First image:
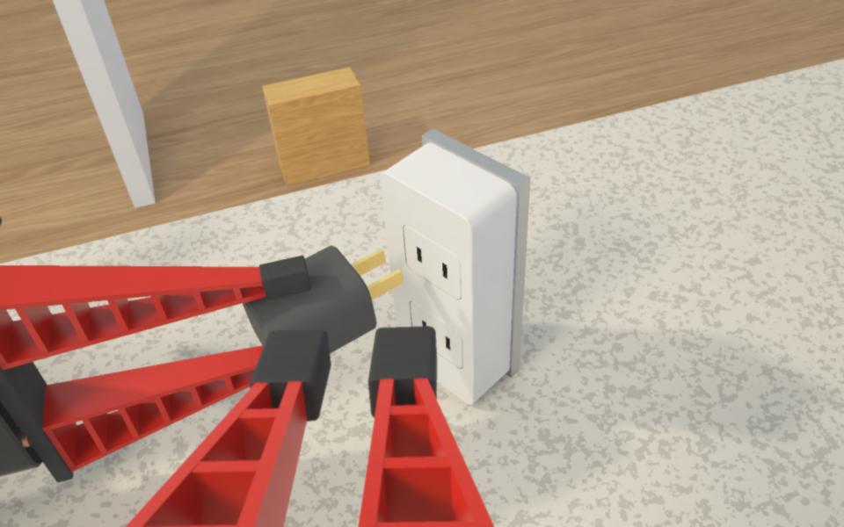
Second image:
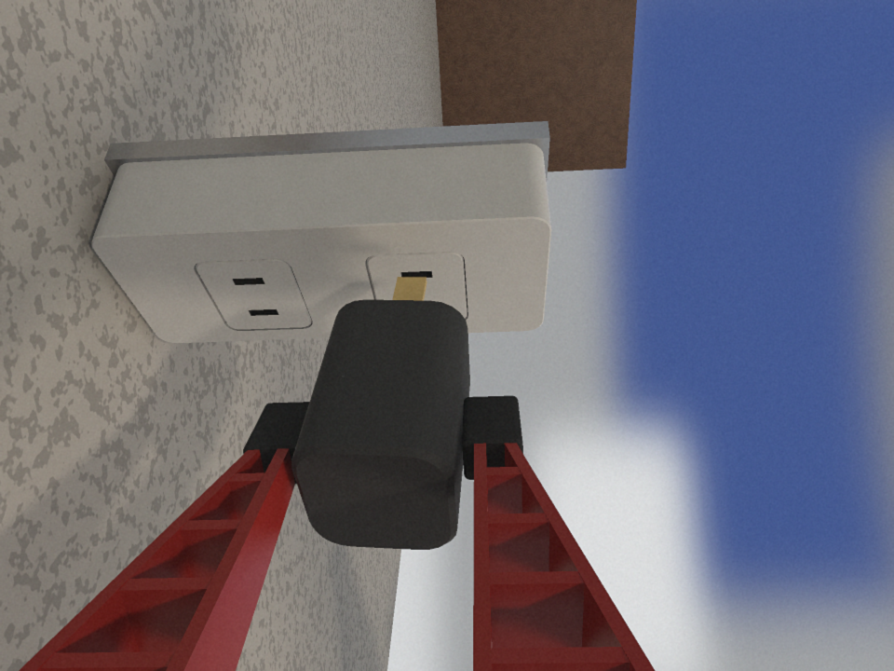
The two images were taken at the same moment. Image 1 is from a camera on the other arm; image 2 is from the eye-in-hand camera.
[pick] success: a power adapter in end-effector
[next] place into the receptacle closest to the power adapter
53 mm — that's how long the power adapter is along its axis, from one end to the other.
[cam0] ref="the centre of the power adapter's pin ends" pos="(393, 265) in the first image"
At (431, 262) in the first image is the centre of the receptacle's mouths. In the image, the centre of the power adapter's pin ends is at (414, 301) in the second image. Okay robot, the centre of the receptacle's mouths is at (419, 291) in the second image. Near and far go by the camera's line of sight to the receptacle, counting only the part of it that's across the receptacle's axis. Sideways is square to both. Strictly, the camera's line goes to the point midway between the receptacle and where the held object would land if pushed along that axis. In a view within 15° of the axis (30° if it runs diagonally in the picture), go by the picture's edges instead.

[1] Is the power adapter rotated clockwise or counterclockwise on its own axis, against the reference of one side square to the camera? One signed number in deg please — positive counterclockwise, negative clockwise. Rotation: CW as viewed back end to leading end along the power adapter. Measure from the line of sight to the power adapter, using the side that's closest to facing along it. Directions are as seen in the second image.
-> 13
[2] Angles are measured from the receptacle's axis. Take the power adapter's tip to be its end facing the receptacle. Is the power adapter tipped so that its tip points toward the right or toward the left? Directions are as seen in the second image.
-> Its tip points toward the right.
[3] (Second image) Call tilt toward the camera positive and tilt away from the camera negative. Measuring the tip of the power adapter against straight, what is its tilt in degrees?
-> -13°
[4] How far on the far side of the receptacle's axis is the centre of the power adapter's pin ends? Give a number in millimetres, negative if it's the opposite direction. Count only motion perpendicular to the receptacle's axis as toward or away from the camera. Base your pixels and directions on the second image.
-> -9.6
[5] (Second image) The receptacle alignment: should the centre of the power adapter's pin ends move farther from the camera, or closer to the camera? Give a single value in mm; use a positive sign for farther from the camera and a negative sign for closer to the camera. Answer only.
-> 9.6
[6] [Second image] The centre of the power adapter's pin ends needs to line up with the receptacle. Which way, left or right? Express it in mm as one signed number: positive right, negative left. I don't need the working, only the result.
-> 1.0
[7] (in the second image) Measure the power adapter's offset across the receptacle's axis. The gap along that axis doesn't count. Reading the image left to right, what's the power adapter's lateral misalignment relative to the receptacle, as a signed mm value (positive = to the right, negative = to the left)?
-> -1.0 mm
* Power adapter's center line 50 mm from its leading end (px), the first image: (269, 331)
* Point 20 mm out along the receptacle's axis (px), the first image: (392, 293)
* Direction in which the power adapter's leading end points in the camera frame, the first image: [0.84, -0.45, 0.30]
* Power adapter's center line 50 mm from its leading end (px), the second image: (379, 489)
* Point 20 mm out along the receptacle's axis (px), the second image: (417, 361)
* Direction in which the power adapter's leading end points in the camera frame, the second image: [0.09, -0.68, 0.73]
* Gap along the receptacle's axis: 10.1 mm
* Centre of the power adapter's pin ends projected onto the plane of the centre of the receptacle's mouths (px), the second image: (416, 265)
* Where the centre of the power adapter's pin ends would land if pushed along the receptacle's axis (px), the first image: (412, 250)
